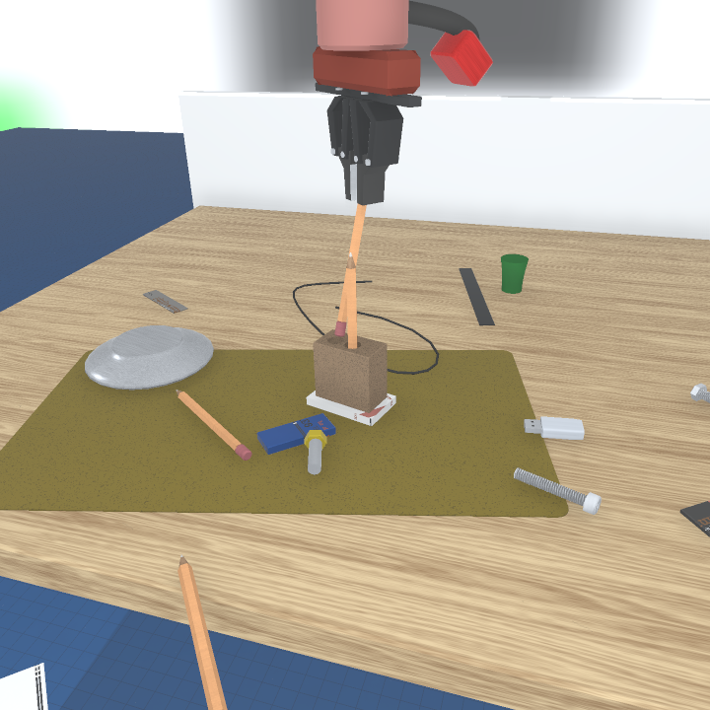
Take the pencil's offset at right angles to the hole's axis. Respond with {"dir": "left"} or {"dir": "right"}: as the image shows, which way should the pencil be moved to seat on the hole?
{"dir": "left"}

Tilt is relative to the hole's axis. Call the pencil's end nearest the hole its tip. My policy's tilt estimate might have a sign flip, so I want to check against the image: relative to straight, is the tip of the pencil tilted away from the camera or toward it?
The tip is tilted toward the camera.

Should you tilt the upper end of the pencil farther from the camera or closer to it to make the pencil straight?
closer

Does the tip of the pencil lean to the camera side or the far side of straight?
It leans to the camera side, by 18°.

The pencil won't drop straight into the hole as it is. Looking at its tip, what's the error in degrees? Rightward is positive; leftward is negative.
-12°

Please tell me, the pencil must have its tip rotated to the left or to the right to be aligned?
To the right.

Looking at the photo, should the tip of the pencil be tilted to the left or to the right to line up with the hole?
To the right.
